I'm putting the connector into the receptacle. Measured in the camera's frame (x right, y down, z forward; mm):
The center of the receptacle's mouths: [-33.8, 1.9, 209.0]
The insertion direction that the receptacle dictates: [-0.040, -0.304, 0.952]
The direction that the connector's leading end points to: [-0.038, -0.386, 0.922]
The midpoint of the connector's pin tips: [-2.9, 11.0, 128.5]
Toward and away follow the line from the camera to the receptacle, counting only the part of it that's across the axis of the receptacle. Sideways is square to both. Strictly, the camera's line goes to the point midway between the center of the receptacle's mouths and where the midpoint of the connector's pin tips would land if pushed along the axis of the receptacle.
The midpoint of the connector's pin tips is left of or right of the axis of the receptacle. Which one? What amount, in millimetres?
right, 23.9 mm

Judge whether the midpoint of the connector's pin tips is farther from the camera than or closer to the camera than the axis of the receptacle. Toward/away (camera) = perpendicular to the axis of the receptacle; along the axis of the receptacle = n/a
closer

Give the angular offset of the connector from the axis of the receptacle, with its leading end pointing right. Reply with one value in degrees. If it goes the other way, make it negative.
-1

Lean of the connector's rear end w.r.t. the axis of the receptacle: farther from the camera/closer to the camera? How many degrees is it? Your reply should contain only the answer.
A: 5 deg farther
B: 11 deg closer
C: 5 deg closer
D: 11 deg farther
A
